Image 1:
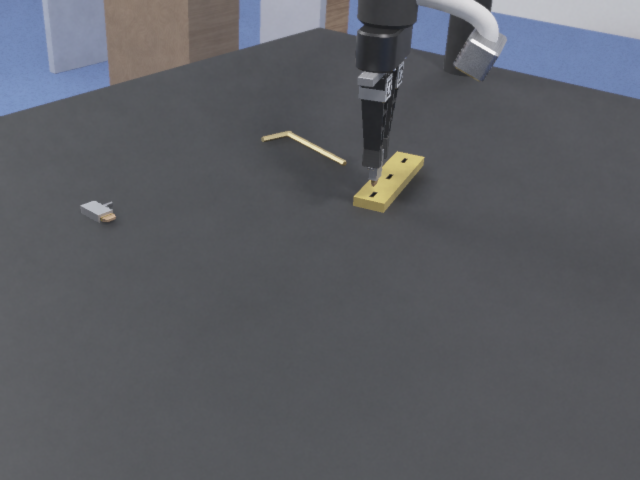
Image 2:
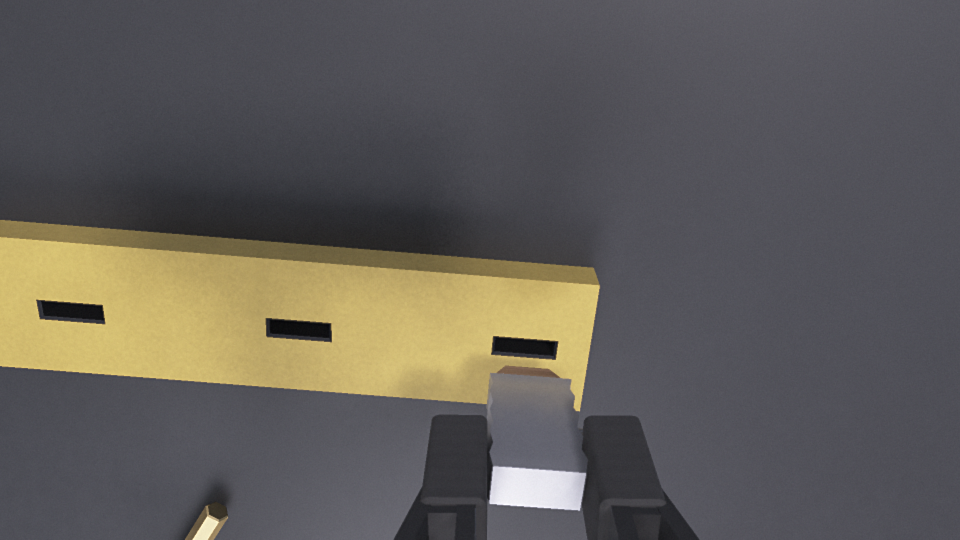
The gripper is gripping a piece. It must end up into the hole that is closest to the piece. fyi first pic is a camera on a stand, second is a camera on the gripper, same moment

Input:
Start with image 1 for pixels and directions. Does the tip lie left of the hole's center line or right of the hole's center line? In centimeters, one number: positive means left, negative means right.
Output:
-0.01

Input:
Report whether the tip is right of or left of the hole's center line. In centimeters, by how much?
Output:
0.01 cm right

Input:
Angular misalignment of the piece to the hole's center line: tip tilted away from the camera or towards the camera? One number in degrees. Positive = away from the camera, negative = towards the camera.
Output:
0

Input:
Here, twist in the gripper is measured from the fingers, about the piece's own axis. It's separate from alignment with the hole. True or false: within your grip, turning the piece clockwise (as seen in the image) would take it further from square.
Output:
True

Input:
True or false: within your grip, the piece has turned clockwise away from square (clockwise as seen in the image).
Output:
True

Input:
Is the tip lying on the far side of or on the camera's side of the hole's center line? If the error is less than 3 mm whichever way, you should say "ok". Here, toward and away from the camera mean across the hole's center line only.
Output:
ok
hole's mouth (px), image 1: [373, 194]
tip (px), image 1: [374, 185]
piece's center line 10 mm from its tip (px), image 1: [375, 173]
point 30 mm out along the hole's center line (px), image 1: [376, 159]
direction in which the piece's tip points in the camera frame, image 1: [-0.05, 0.88, 0.48]
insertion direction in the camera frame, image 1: [-0.06, 0.88, 0.47]
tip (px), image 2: [526, 371]
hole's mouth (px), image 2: [524, 348]
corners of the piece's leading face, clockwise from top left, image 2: [505, 365], [548, 368], [547, 378], [504, 374]
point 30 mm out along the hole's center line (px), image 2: [533, 453]
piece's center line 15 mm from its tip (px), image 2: [531, 424]
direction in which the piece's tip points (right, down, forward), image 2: [0.02, -0.38, 0.92]
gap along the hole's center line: 0.83 cm
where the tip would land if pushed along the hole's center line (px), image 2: [524, 347]
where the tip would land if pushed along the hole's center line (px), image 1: [373, 194]
